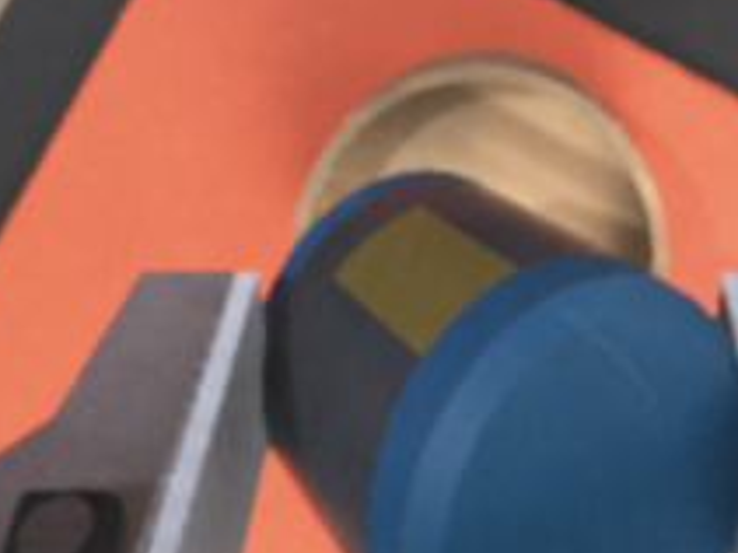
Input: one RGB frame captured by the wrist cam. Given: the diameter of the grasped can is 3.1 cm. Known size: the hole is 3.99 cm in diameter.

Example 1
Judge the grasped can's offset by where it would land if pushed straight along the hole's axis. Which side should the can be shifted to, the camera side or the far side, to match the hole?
The camera side, 3.0 mm.
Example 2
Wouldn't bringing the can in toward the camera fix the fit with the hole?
Yes
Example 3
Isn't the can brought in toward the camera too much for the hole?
No
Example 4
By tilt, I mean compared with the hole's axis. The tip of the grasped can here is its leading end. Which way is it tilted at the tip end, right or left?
left
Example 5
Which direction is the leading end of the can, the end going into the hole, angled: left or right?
left
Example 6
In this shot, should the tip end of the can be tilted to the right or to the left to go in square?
It should be tilted to the right.
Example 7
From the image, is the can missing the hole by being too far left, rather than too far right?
Yes
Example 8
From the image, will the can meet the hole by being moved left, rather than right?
No
